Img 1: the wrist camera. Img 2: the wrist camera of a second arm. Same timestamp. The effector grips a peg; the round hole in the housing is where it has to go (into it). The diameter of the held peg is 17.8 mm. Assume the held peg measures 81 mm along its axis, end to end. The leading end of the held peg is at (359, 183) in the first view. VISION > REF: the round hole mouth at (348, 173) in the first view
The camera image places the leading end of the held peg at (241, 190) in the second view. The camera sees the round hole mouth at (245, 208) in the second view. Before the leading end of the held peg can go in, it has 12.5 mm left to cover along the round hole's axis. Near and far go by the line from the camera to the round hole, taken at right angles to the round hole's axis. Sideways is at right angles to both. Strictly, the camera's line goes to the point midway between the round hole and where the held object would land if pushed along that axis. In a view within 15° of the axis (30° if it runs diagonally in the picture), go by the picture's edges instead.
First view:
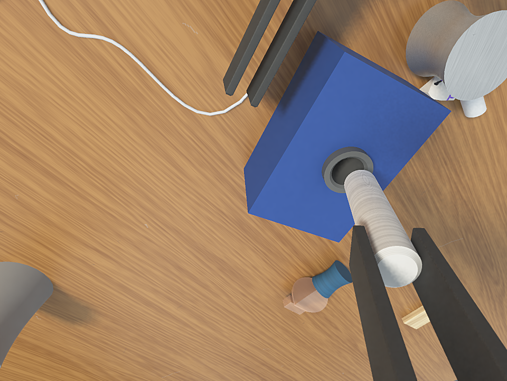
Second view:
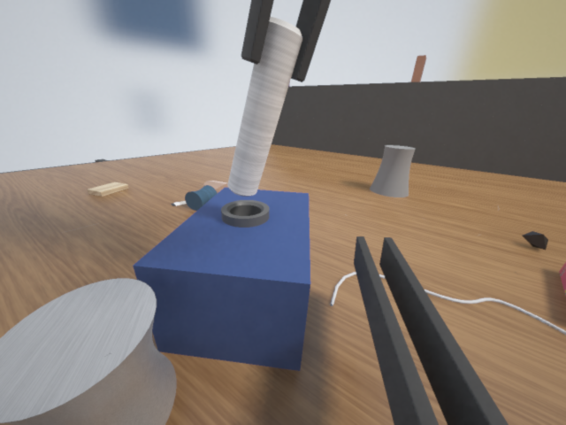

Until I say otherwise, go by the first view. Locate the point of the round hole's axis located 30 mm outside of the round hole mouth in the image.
(366, 203)
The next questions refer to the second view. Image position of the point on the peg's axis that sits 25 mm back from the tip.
(251, 151)
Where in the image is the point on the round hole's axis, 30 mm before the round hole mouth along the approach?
(244, 160)
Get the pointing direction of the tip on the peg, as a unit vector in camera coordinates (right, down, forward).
[-0.32, 0.81, 0.50]
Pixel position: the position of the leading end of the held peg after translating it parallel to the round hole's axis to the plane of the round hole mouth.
(242, 209)
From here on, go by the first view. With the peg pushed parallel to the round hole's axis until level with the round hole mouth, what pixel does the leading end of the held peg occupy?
(352, 171)
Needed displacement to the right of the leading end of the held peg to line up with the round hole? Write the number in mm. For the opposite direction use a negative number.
-2
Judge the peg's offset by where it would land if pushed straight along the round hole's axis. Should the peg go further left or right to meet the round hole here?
left
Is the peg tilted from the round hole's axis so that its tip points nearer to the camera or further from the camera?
further
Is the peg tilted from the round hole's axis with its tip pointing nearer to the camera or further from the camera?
further
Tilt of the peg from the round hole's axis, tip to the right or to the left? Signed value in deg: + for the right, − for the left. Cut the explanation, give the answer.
3
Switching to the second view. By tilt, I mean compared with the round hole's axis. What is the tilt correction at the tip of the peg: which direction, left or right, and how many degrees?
Right, 14°
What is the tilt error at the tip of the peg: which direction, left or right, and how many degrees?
Left, 14°
